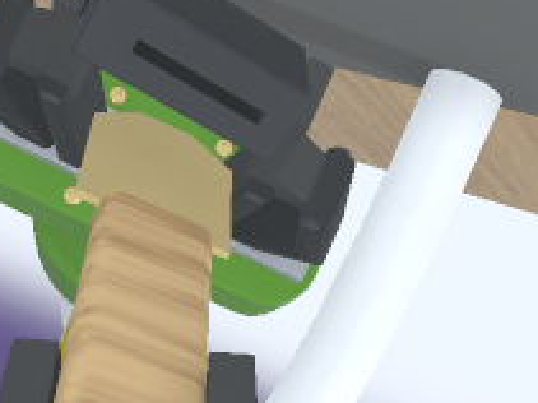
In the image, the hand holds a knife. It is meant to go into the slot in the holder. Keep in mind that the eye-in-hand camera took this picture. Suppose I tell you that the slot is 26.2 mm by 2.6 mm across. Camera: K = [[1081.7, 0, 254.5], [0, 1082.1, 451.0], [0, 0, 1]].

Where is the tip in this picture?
(166, 125)
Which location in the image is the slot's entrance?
(199, 83)
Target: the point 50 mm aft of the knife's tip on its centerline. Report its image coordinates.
(147, 276)
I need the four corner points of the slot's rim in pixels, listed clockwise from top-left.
(138, 39), (265, 113), (257, 125), (131, 51)
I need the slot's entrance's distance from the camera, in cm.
20.6 cm
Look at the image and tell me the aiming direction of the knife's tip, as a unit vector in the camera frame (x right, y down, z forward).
[-0.01, -0.65, 0.76]
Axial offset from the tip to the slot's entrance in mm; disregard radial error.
10.4 mm
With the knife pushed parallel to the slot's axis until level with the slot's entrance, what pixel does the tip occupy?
(169, 101)
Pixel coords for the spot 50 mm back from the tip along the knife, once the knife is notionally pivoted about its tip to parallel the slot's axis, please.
(147, 276)
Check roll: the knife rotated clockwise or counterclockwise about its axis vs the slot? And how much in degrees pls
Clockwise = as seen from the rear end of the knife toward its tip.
Counterclockwise, 6°
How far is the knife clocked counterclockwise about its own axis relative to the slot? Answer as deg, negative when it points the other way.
6
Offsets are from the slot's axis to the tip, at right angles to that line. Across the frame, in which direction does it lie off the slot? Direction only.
left
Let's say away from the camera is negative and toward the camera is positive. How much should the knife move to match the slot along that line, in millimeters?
+4.1 mm
